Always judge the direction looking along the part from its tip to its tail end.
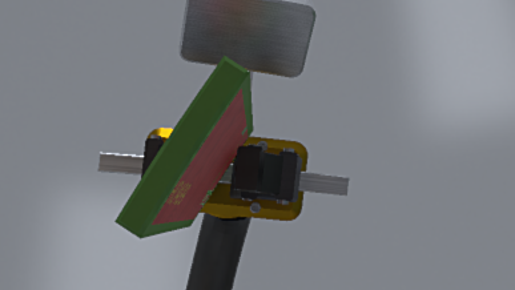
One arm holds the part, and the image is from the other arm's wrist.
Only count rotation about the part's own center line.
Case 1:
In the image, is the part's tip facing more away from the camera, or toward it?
Toward
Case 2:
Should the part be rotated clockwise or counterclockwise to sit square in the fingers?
Counterclockwise
